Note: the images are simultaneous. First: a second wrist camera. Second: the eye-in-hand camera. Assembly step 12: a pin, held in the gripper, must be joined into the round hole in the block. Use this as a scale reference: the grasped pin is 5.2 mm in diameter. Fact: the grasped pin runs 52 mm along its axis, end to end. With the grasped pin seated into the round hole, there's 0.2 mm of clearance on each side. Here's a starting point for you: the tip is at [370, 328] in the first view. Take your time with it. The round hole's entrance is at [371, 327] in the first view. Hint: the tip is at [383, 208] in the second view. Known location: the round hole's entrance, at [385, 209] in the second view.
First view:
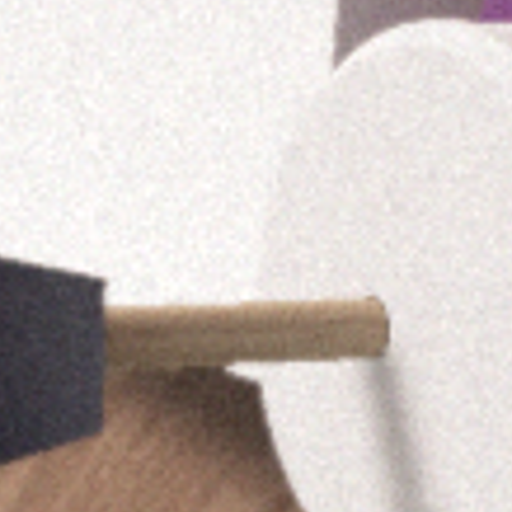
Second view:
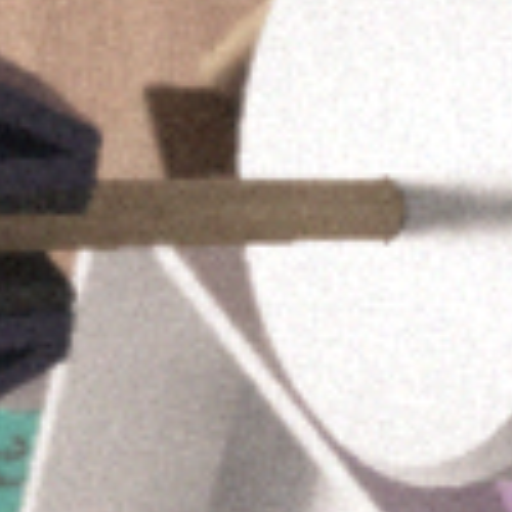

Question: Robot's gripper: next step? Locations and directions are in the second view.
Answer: It's lined up and straight, so guide it straight in.
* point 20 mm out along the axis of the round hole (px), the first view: [159, 335]
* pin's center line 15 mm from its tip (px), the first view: [213, 334]
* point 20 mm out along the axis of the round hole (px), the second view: [159, 213]
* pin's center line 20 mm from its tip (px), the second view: [158, 213]
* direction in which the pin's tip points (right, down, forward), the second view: [0.93, -0.02, 0.36]
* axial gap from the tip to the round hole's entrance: 0.0 cm
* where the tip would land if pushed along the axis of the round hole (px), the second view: [385, 208]
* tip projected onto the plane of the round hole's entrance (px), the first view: [371, 328]
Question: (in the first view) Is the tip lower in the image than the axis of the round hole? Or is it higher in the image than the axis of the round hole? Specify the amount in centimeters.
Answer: 0.0 cm
